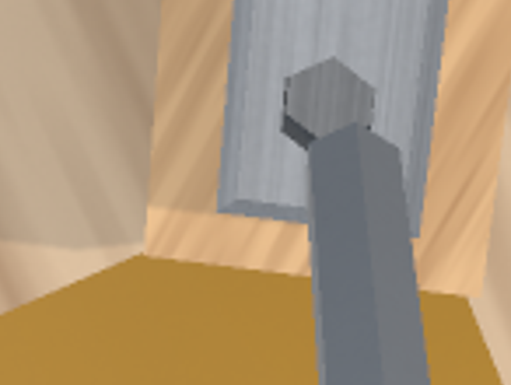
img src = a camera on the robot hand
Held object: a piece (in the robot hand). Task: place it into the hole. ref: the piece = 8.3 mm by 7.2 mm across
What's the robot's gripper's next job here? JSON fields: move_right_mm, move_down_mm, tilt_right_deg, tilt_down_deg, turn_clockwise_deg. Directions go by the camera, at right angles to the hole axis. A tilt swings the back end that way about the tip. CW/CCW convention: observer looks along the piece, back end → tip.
{"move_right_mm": -2.4, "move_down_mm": -1.3, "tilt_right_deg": -3, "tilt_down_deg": -19, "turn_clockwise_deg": 2}
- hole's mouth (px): (327, 110)
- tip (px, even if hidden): (351, 166)
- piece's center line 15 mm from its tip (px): (361, 268)
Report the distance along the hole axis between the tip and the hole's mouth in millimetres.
Unclear from nearly end-on: about 10 to 31 mm. A look from the side would help.
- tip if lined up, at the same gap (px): (321, 149)
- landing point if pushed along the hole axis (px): (355, 125)
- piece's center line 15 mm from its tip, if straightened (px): (348, 203)
